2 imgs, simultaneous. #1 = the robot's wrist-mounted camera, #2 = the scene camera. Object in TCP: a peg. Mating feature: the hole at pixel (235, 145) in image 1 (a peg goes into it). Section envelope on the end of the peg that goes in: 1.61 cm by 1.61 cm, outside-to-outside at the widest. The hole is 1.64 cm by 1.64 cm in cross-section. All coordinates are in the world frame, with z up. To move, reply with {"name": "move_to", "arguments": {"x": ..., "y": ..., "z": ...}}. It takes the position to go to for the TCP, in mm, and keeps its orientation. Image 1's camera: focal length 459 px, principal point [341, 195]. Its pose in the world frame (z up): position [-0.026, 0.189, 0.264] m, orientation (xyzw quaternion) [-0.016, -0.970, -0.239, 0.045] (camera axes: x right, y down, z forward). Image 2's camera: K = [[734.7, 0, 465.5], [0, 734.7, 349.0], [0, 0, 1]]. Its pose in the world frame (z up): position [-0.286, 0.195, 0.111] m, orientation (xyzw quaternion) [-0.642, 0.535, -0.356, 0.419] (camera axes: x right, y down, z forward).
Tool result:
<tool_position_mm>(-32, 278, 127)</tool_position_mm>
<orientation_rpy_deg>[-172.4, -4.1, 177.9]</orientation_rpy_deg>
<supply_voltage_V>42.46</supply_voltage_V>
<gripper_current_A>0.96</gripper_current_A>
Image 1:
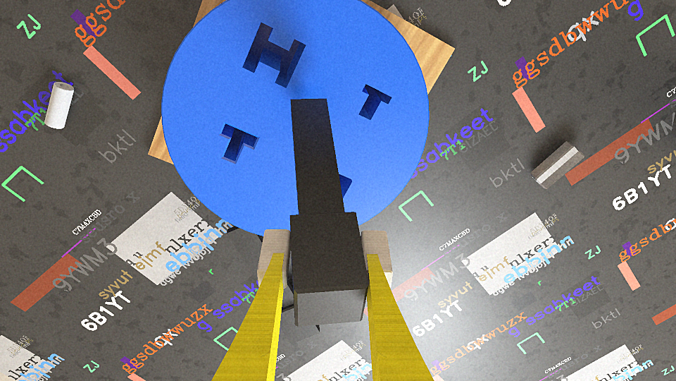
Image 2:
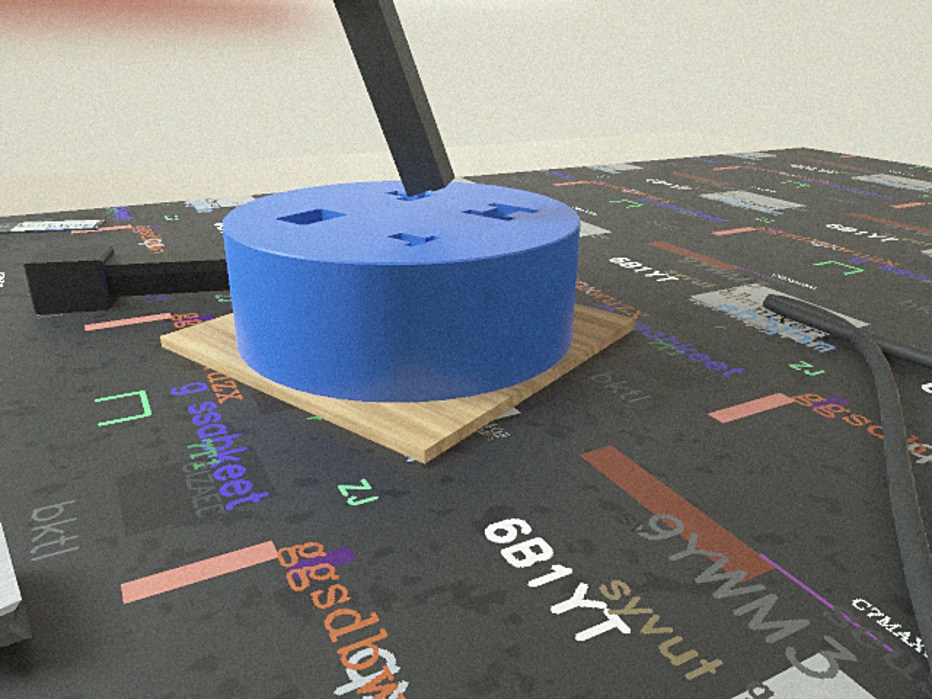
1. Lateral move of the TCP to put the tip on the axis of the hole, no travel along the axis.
{"name": "move_to", "arguments": {"x": 4, "y": 296, "z": 127}}
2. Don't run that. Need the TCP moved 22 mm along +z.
{"name": "move_to", "arguments": {"x": -32, "y": 278, "z": 149}}
